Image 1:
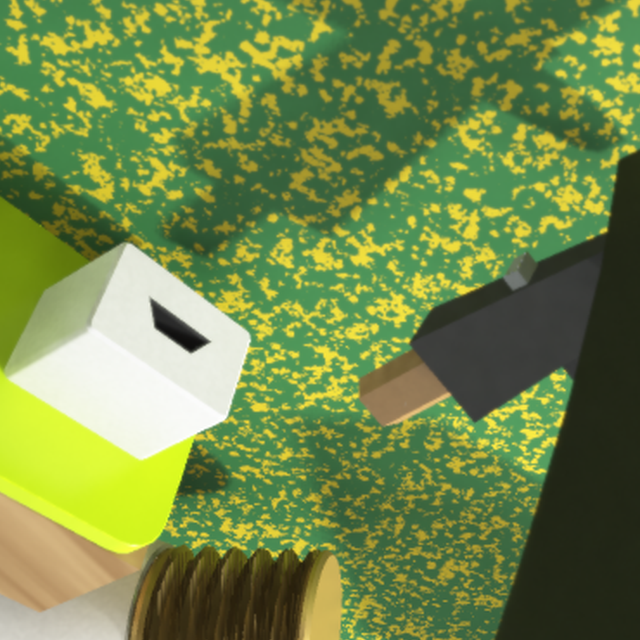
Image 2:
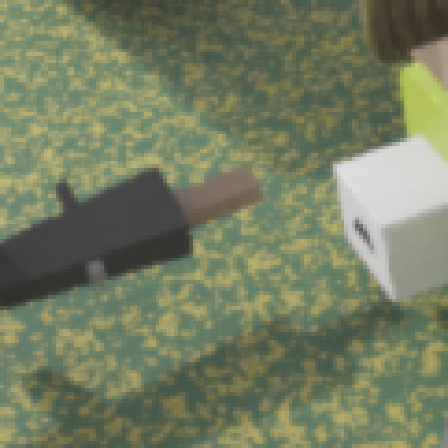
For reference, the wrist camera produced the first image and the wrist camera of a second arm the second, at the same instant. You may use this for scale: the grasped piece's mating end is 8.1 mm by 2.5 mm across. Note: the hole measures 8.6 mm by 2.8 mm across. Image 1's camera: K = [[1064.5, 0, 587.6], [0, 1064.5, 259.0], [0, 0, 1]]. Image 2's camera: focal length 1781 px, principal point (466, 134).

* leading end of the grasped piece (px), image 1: (373, 407)
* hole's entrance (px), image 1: (177, 330)
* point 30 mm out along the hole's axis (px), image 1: (363, 228)
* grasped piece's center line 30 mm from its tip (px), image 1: (552, 311)
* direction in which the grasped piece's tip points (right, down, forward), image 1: [-0.79, 0.44, 0.43]
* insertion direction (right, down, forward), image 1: [-0.83, 0.40, 0.39]
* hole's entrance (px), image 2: (363, 233)
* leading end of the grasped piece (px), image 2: (254, 178)
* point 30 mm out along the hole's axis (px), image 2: (179, 300)
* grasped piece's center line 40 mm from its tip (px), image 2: (20, 269)
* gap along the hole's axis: 0.95 cm
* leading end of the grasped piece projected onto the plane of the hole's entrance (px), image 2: (308, 160)
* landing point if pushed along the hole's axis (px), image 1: (320, 431)
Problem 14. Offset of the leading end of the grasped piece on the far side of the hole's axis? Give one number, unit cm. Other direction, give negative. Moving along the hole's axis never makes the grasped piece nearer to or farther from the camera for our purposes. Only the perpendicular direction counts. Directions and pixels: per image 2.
2.03
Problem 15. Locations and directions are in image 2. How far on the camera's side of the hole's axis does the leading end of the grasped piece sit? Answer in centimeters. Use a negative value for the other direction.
-2.03
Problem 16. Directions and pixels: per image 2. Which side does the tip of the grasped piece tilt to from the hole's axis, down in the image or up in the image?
up
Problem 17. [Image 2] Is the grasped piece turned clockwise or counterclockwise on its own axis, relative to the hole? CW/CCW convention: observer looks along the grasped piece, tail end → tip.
clockwise
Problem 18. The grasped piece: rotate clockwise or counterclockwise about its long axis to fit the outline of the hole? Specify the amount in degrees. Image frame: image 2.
counterclockwise, 20 deg
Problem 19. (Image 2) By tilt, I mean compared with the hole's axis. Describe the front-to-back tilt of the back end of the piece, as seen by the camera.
Leaning toward the camera
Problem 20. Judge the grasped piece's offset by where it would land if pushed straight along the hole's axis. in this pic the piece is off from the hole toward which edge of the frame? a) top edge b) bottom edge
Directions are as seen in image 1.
b
